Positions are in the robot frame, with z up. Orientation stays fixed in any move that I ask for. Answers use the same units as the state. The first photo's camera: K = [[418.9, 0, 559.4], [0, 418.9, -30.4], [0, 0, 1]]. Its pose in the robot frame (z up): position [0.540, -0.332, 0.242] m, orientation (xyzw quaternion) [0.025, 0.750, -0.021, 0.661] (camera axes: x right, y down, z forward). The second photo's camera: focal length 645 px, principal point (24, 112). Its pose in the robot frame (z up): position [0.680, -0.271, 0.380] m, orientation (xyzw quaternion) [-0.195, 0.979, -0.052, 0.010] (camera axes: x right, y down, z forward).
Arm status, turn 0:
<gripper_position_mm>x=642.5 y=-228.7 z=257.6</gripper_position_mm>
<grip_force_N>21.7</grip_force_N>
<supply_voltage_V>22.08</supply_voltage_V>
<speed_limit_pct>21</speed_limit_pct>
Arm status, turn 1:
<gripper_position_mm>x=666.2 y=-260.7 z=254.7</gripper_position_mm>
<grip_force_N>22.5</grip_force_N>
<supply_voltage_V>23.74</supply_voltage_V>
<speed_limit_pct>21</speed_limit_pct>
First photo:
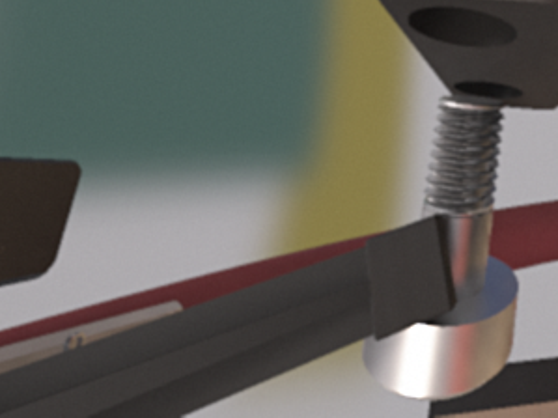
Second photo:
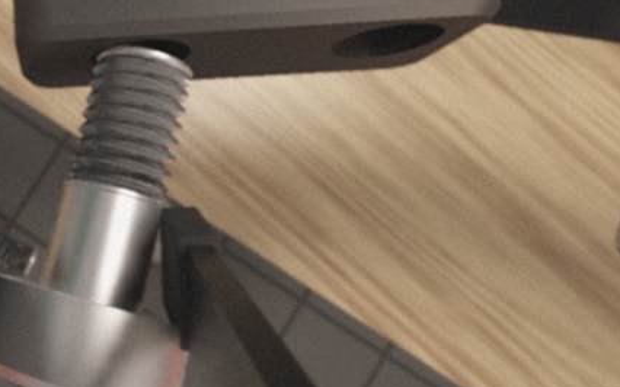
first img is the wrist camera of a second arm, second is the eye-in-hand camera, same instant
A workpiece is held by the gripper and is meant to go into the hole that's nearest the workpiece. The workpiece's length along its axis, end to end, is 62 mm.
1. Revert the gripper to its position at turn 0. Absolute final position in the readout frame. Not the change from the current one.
x=642.5 y=-228.7 z=257.6

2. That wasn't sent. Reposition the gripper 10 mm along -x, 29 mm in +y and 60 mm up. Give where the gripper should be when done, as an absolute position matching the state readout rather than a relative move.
x=656.2 y=-231.7 z=314.7
